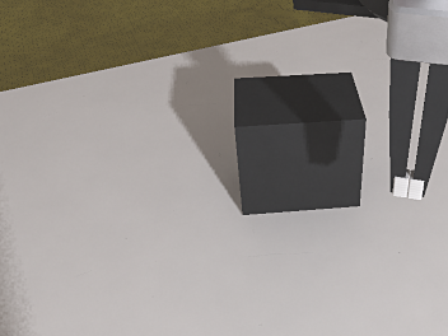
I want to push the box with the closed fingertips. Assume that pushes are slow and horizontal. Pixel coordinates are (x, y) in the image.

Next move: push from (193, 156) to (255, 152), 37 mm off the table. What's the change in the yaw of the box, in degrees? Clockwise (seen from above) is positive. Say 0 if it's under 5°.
0
